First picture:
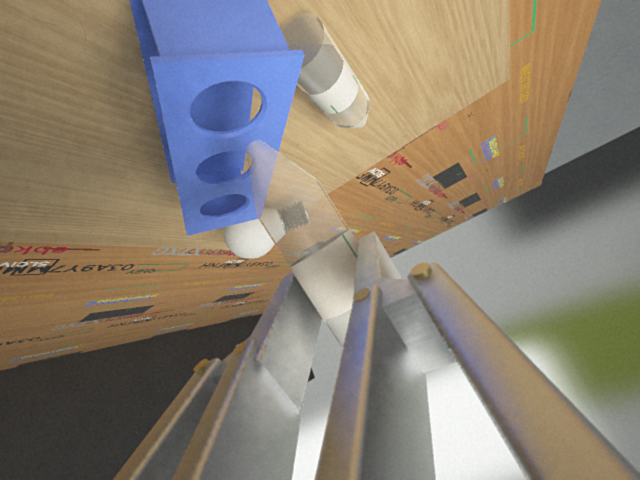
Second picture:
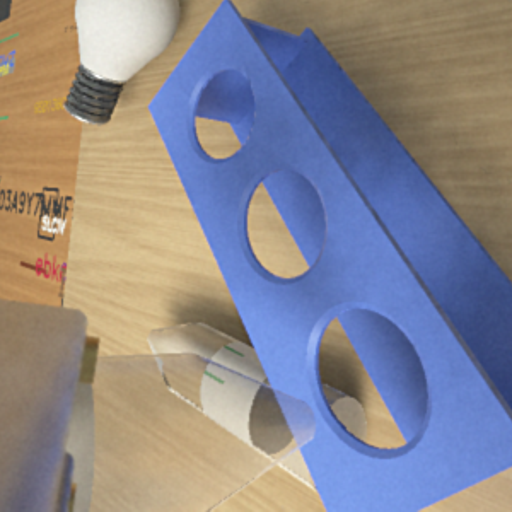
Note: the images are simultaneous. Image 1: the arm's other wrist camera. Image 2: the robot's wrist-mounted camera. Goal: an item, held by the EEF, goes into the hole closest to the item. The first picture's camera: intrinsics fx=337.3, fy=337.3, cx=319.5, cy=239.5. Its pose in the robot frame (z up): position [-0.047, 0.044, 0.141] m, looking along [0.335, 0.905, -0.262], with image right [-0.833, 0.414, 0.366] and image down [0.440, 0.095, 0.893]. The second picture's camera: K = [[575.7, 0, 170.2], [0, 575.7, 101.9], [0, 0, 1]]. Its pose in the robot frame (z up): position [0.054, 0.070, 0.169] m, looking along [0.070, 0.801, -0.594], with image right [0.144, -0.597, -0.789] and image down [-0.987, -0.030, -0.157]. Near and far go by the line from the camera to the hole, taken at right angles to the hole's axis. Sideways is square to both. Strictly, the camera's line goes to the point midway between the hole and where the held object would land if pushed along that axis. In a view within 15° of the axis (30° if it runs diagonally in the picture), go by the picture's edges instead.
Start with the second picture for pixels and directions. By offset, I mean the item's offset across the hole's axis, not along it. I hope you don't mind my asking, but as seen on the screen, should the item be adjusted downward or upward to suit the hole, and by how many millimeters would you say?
Upward, 5.6 mm
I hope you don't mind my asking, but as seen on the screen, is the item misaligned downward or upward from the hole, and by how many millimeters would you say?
Downward, 5.6 mm
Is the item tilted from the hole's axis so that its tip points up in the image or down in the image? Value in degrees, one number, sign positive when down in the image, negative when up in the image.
7
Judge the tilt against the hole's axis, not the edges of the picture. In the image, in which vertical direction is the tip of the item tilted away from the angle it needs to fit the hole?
Down
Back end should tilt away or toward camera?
toward
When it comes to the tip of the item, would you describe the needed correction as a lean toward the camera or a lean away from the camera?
Away
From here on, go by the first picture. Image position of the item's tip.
x=253, y=144
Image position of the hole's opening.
x=228, y=112
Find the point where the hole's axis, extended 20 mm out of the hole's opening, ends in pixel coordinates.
x=243, y=152
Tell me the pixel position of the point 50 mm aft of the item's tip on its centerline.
x=323, y=254
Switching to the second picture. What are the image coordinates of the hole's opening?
x=363, y=376
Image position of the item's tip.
x=306, y=420
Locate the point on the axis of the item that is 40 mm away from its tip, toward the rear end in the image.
x=117, y=435
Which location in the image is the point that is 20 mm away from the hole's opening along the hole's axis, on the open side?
x=306, y=388
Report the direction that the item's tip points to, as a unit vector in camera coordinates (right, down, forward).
[0.95, 0.09, 0.29]
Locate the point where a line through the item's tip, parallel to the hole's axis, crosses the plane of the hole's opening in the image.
x=365, y=405
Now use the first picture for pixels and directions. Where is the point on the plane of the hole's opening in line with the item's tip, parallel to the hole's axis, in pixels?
x=237, y=102
